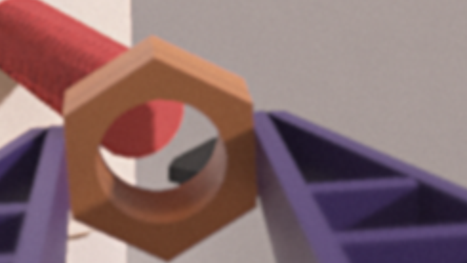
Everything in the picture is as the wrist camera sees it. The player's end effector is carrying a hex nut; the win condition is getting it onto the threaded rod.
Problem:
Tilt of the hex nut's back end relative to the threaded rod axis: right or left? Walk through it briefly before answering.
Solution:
Leading end at x=157, y=132
10 mm back along its center line: x=161, y=168
If it were straight, that would be at x=207, y=165
The difference has a component of 42.0 px left
At about 10.83 px/mm, that's 42.0 / 10.83 = 3.9 mm
Its back end leans asin(3.9 / 10) = 23° that way, so its leading end points right
Answer: left
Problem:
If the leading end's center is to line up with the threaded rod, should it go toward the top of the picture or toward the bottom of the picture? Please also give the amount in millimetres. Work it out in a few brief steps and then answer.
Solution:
Leading end at x=157, y=132, threaded rod at x=140, y=111
Gap along the axis ≈ 5.2 mm
Pushed straight on, it lands at x=134, y=117
Its miss has a component of 5.2 px toward the bottom of the picture
Scale that way ≈ 10.08 px/mm
Offset = 5.2 / 10.08 = 0.5 mm
Answer: up, 0.5 mm
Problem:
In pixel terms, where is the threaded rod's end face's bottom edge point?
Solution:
x=139, y=159
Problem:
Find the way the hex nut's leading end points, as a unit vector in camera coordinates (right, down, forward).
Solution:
[0.00, -0.27, 0.96]
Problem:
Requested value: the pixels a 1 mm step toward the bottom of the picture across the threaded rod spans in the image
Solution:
10.1
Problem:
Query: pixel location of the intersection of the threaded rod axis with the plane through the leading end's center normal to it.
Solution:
x=163, y=126
